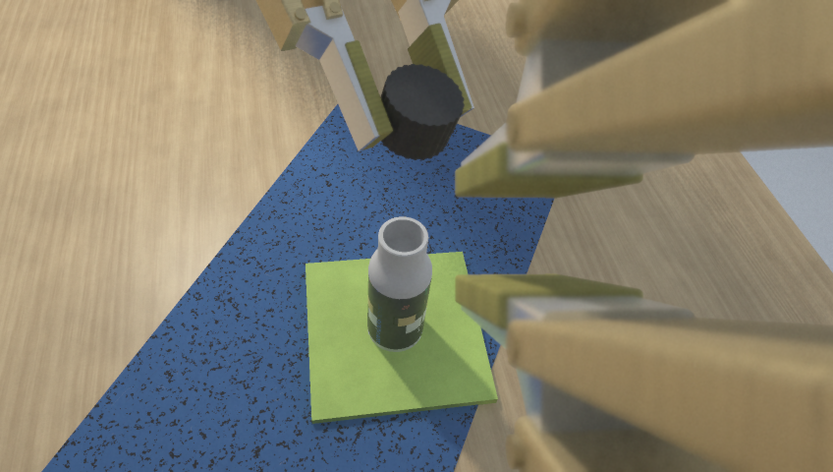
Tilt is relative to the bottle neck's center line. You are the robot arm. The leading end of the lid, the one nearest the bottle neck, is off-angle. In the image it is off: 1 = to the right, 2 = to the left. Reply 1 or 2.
2
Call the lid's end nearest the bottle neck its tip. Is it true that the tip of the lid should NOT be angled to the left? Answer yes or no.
yes
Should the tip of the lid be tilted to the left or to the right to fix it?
The tip should be tilted to the right.
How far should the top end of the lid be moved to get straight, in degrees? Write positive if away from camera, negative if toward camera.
+5°
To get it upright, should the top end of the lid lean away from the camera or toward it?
away
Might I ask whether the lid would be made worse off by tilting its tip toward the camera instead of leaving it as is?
No
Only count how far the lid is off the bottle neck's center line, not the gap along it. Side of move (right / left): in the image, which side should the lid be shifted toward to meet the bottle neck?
Right
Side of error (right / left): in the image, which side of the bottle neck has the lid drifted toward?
Left
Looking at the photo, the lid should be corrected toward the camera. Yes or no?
No
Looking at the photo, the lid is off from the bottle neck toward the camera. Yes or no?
Yes
